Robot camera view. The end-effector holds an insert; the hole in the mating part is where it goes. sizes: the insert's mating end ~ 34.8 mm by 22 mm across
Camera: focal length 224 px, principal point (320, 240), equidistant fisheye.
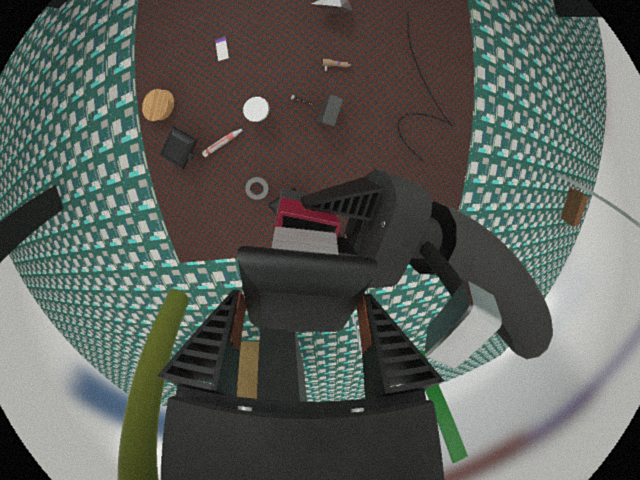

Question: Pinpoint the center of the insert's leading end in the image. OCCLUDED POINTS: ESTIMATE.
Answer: (303, 242)
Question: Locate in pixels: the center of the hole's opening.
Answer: (306, 236)
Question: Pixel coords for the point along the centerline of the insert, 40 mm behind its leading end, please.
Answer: (302, 300)
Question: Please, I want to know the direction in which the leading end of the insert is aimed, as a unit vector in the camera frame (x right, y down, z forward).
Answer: [-0.03, -0.69, 0.72]
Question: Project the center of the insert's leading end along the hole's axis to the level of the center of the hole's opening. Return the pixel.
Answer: (302, 234)
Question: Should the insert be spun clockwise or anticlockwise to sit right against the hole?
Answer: clockwise
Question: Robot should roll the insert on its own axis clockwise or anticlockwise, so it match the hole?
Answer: clockwise
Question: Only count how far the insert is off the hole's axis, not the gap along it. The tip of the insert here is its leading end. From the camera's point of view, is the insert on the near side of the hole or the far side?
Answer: The near side.
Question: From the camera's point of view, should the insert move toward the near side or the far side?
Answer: Toward the far side.
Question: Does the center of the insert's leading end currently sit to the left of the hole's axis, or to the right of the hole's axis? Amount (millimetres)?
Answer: Left, 2.3 mm
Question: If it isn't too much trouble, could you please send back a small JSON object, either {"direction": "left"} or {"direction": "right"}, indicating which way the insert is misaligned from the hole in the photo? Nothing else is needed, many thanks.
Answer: {"direction": "left"}
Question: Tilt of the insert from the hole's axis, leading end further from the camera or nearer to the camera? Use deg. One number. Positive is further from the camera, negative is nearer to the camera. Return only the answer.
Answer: -13.9
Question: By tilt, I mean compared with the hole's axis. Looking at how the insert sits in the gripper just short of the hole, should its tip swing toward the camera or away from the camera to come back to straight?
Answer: Its tip should swing 13.9° away from the camera.
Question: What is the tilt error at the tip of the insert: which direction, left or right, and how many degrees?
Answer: Right, 7.0°
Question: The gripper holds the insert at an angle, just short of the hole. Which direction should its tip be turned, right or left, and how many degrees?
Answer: Left, 7.0 degrees
